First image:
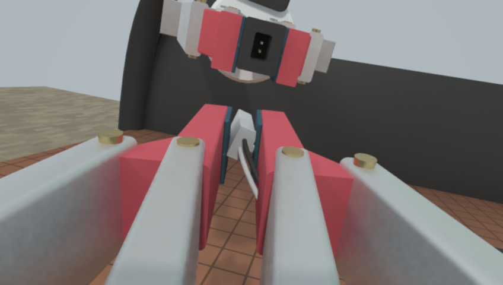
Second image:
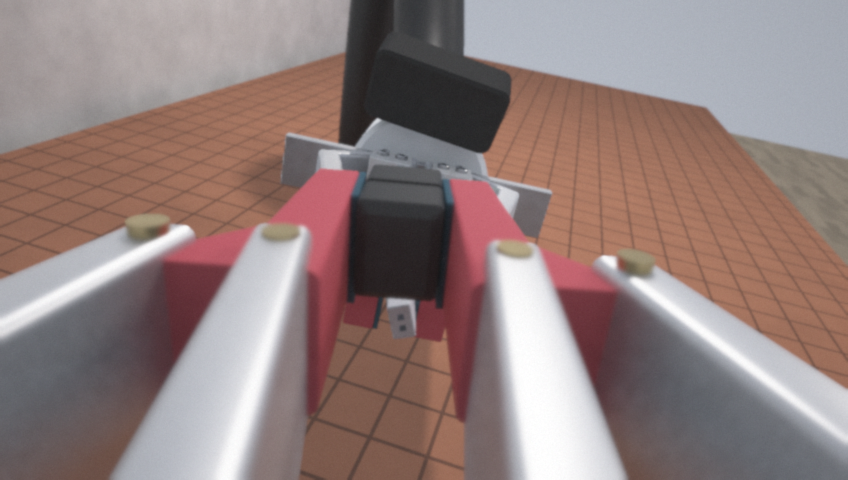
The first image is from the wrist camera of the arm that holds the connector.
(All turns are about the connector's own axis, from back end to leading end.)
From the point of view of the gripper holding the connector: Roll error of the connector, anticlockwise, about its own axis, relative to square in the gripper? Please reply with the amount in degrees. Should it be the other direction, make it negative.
-21

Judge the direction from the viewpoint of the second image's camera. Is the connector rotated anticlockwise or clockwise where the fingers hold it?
Anticlockwise

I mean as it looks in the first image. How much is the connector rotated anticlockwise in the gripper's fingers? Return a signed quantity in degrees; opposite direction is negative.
-21
